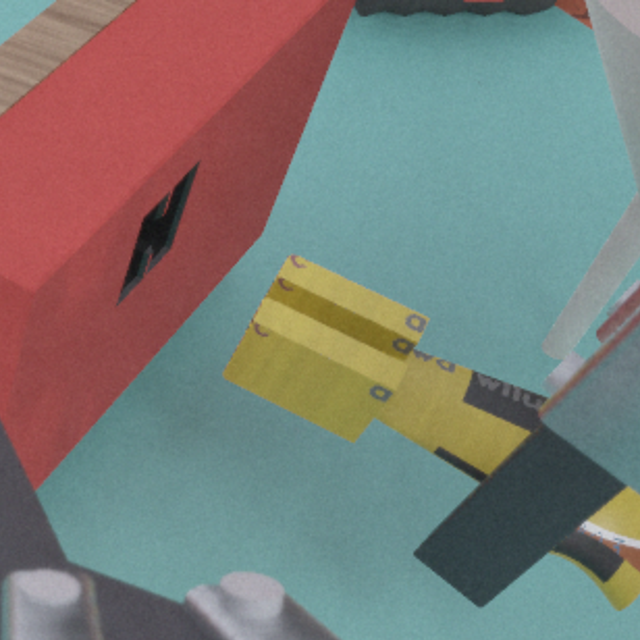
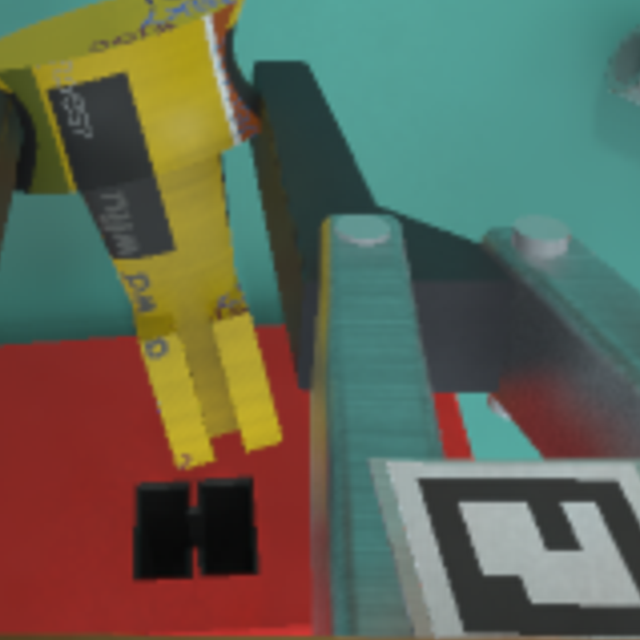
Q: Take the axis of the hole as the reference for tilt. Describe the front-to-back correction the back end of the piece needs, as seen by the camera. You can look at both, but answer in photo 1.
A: Leaning toward the camera

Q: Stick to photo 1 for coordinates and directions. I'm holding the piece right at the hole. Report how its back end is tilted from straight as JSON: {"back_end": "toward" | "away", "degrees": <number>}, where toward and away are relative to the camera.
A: {"back_end": "away", "degrees": 10}

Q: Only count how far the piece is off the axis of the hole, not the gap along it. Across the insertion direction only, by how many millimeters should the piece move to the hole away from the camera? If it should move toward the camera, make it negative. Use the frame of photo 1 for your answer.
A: +4 mm

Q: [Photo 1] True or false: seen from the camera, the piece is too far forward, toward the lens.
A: True

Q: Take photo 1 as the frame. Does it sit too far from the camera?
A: No.

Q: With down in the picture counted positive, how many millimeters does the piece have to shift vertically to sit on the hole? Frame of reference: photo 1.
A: -4 mm

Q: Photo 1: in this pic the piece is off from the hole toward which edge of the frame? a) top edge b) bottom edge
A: b

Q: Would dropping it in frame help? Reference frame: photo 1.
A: No
